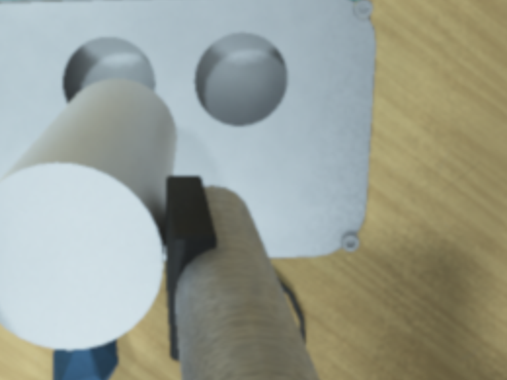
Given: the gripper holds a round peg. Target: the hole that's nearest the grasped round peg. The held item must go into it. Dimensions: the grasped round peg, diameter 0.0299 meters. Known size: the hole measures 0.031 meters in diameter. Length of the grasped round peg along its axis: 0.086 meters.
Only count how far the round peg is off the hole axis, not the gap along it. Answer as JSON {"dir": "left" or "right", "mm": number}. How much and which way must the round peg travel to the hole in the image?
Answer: {"dir": "left", "mm": 5.3}

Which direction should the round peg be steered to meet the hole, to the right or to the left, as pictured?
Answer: It should be steered to the left.

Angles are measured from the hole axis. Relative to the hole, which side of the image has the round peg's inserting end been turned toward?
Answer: Right

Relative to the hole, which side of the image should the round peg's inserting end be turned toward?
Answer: Left

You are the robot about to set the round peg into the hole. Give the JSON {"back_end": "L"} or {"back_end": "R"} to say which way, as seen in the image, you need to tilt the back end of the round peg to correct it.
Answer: {"back_end": "R"}

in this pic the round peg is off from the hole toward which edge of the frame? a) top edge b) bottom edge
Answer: b
